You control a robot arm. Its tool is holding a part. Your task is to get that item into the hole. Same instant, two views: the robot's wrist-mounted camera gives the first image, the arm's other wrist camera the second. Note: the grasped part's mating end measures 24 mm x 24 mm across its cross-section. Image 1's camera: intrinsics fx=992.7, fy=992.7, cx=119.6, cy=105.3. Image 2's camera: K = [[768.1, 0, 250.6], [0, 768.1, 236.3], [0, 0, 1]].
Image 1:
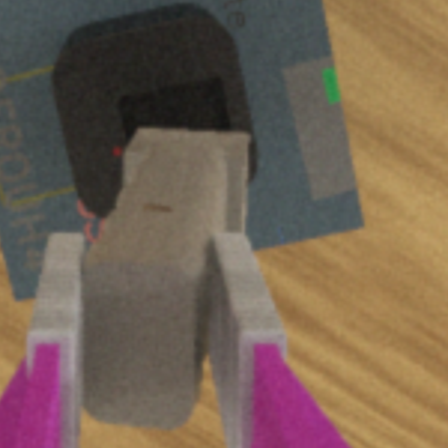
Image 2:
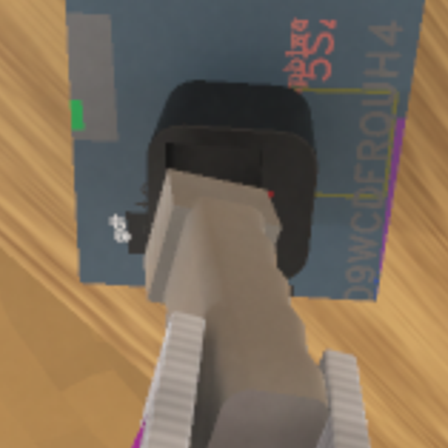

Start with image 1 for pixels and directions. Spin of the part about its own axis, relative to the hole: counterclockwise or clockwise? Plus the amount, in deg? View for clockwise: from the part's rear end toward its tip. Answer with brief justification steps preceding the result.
Across its tip, its midline runs from (142, 178) to (244, 184)
Matched to the hole, that would run from (143, 190) to (243, 173)
So it's rolled about 13° clockwise
Answer: clockwise, 13°
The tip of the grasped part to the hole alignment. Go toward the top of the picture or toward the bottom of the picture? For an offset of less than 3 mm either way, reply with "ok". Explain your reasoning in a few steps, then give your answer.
Tip at (192, 181), hole at (179, 137)
Gap along the axis ≈ 28.0 mm
Pushed straight in, it lands at (184, 153)
Its miss has a component of 15.6 px toward the bottom of the picture
Scale that way ≈ 3.9 px/mm
Offset = 15.6 / 3.9 = 4.0 mm
Answer: up
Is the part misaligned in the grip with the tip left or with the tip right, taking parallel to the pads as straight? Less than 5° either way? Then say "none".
right
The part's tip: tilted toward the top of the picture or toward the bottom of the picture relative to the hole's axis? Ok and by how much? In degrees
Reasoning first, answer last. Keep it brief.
Tip at (192, 181)
50 mm back along its center line: (164, 266)
If it were straight, that would be at (213, 256)
The difference has a component of 12.3 px toward the bottom of the picture
At about 5.49 px/mm, that's 12.3 / 5.49 = 2.2 mm
Its rear end leans asin(2.2 / 50) = 3° that way, so its tip points toward the top of the picture
Answer: up, 3°
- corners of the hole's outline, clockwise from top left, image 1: (117, 98), (220, 75), (241, 175), (139, 197)
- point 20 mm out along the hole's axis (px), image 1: (184, 156)
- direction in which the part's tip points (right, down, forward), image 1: [0.17, -0.22, 0.96]
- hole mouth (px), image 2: (212, 190)
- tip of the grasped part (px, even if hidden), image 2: (204, 222)
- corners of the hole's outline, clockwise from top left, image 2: (166, 142), (263, 149), (256, 234), (165, 229)
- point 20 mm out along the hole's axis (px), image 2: (207, 222)
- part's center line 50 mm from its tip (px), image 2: (231, 342)
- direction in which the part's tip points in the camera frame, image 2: [-0.15, -0.46, 0.87]
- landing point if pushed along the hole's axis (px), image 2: (211, 176)
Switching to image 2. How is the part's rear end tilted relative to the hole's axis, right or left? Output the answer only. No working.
right
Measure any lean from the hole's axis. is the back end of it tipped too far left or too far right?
right
